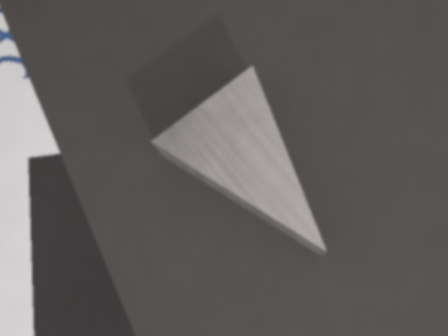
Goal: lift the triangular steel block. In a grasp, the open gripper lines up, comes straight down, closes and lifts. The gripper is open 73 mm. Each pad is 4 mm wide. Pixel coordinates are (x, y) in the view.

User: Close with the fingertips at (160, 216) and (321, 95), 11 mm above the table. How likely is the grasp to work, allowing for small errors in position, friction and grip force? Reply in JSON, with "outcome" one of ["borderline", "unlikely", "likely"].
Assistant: {"outcome": "likely"}
